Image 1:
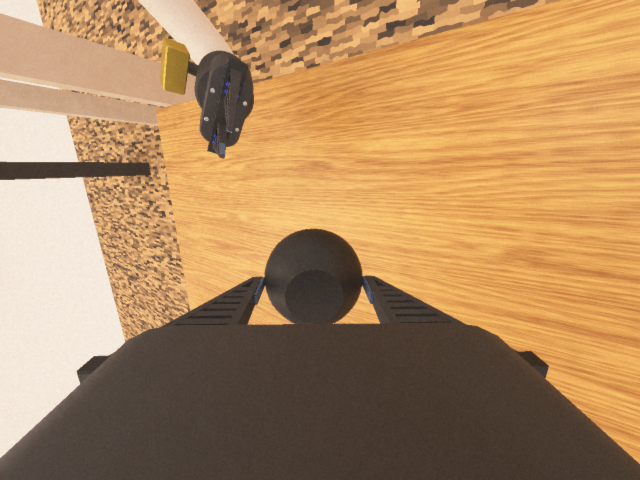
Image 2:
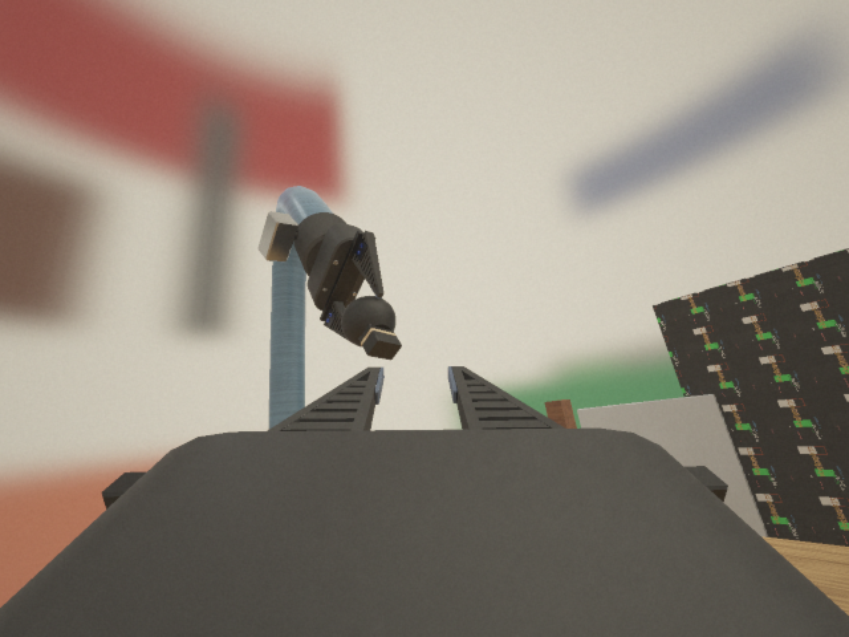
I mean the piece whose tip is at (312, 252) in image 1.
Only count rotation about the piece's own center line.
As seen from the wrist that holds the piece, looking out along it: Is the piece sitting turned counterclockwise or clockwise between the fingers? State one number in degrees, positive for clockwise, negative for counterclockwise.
-8

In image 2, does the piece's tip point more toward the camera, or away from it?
Toward

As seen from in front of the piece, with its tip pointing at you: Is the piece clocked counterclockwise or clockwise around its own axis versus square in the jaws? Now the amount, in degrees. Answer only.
Clockwise, 8°

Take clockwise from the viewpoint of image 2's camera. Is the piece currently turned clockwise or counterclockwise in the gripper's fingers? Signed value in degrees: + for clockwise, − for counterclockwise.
8

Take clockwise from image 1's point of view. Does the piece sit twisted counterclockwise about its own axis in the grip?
Yes
